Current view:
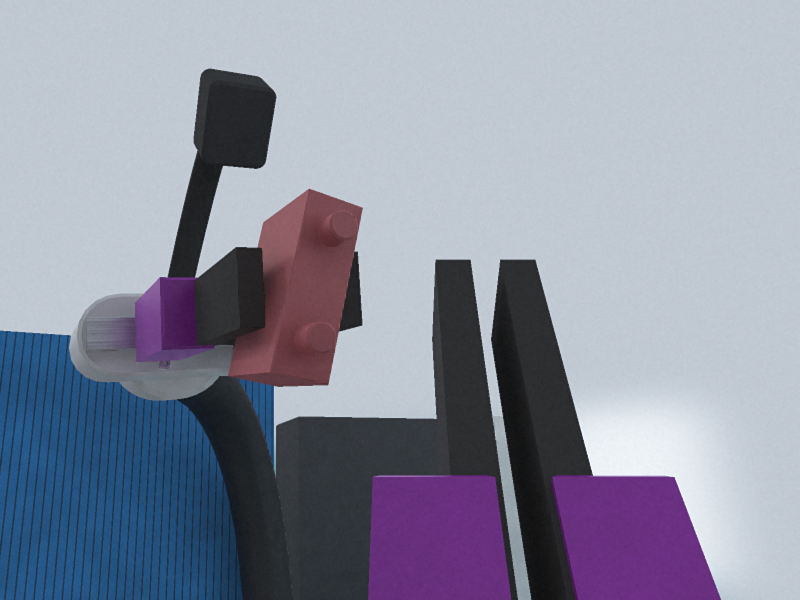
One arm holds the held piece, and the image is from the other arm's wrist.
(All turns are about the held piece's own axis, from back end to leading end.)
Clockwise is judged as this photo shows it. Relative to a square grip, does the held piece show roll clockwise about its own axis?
Yes
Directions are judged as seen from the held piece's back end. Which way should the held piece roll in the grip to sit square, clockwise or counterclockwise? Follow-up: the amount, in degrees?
Clockwise, 15 deg
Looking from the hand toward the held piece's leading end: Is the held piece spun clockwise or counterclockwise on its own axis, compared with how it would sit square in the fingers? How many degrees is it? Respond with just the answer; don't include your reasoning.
Counterclockwise, 15 deg
